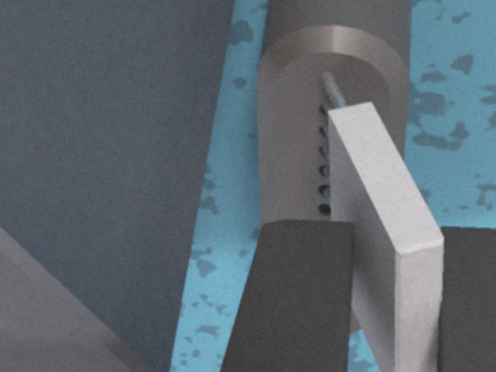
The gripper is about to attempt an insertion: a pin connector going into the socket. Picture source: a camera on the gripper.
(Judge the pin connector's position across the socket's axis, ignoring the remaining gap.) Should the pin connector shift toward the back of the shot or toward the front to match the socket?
Toward the back
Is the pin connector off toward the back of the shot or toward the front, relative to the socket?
Toward the front
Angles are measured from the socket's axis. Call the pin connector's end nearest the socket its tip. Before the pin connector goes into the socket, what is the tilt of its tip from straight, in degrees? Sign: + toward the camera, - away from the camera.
-8°
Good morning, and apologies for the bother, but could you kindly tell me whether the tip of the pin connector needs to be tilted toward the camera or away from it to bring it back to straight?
Toward
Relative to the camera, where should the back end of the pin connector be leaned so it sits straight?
Away from the camera
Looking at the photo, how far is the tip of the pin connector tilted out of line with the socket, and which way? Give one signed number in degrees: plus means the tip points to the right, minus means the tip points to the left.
-20°
